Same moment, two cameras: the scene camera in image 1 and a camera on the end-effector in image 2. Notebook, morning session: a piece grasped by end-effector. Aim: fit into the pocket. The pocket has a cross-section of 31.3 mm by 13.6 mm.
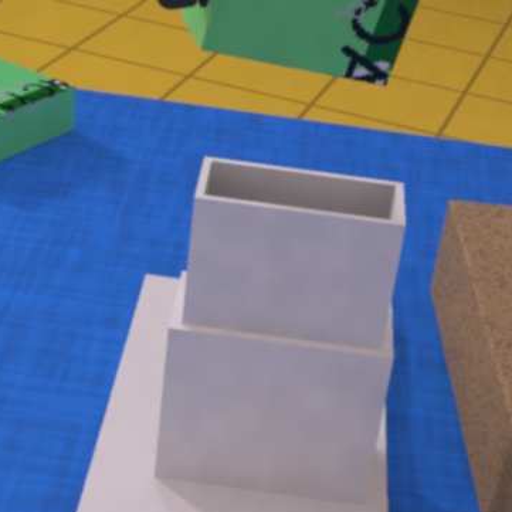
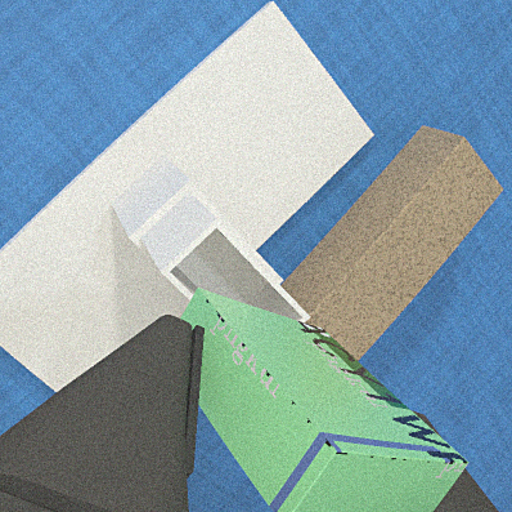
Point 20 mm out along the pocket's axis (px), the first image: [319, 74]
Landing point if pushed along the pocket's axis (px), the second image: [210, 290]
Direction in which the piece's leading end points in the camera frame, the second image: [-0.48, -0.28, 0.83]
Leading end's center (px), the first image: [283, 51]
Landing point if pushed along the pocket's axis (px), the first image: [264, 194]
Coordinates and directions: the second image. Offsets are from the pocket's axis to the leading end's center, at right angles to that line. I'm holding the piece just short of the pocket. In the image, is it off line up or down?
up
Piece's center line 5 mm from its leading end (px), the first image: [293, 20]
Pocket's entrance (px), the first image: [302, 190]
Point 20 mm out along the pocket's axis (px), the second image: [272, 335]
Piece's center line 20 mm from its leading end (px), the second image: [303, 402]
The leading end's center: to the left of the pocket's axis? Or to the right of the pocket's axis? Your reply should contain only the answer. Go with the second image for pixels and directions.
Left
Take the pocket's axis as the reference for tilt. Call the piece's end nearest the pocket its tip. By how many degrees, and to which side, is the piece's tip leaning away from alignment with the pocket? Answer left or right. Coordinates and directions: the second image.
7 degrees, left
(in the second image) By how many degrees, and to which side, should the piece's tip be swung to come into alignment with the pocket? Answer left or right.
7 degrees, right
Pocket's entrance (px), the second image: [239, 296]
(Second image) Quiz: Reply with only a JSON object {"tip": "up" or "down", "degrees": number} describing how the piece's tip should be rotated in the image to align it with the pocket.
{"tip": "down", "degrees": 8}
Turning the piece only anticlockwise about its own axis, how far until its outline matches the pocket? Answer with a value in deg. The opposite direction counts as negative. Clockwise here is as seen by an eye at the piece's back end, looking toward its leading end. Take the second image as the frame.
-20
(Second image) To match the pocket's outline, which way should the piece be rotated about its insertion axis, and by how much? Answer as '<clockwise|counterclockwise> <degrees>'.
clockwise 20
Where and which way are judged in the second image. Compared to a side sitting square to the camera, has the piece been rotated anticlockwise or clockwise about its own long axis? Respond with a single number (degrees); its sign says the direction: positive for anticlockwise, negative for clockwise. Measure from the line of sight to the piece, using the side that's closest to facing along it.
26
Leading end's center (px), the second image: [247, 338]
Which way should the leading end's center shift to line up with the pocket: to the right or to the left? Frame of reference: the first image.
Right
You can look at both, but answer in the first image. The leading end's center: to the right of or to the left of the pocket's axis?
Left
